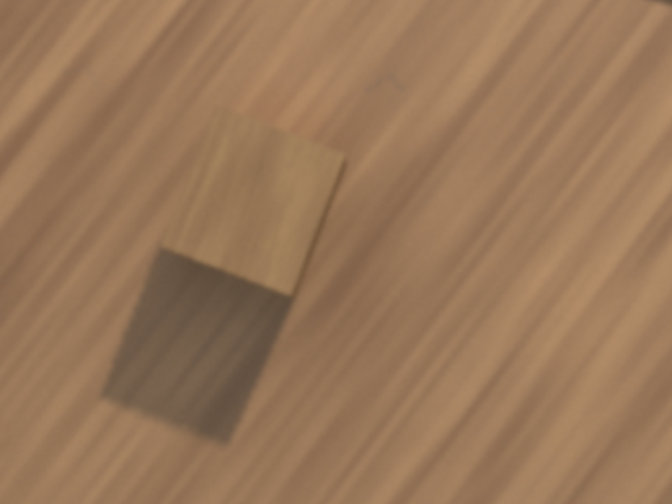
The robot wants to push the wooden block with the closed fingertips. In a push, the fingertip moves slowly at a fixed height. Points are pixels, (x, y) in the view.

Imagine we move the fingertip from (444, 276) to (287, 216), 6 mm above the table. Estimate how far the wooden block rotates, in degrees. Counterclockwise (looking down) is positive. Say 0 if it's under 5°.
0
